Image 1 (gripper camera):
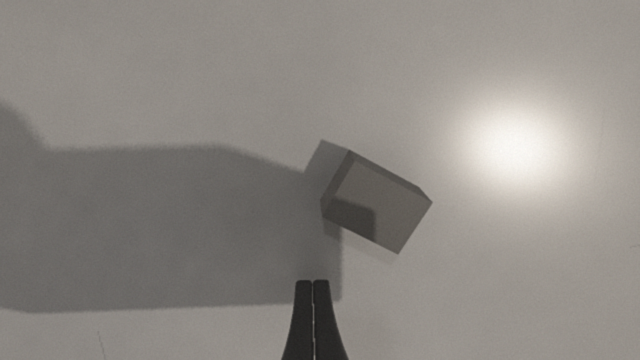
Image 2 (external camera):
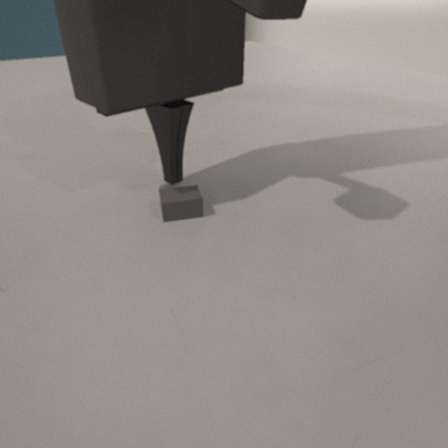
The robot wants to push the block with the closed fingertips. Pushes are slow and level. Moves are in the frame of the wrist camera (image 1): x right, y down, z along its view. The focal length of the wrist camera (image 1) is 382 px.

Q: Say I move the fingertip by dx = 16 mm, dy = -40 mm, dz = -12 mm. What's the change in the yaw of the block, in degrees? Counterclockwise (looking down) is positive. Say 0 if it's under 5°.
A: -39
